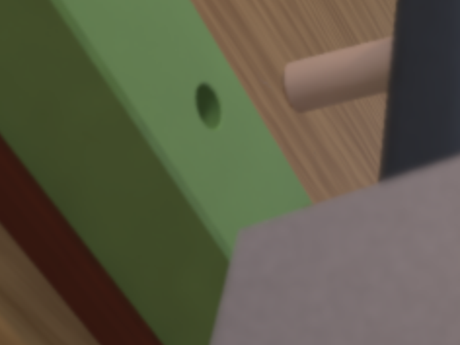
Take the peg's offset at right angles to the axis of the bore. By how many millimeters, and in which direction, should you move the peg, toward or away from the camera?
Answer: 20.8 mm away from the camera
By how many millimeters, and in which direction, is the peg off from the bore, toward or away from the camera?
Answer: 20.8 mm toward the camera
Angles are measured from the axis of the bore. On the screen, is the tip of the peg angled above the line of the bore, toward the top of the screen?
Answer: Yes
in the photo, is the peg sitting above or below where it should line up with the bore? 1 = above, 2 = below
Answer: 2
